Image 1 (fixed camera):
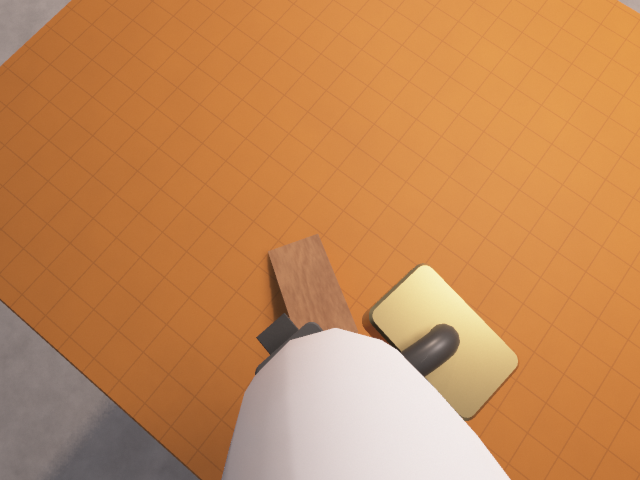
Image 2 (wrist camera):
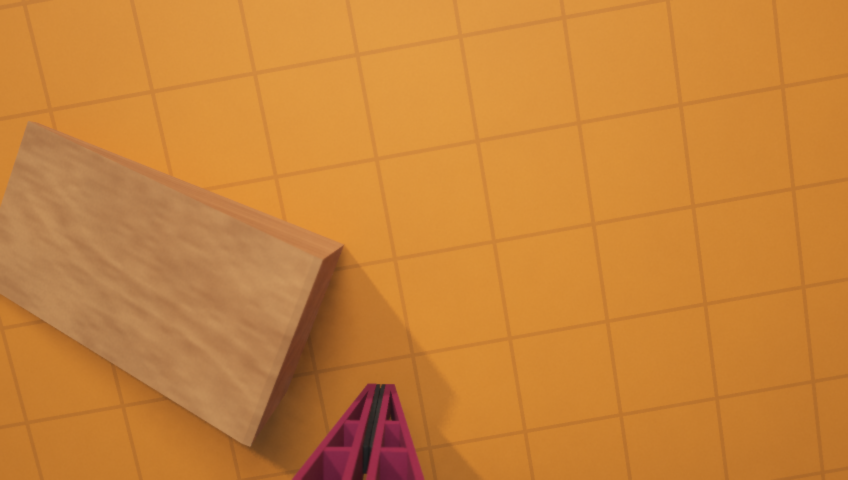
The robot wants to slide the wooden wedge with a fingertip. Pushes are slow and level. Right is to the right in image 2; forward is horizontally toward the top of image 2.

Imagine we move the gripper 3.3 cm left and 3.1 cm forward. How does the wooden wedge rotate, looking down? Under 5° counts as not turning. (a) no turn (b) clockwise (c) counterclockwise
c
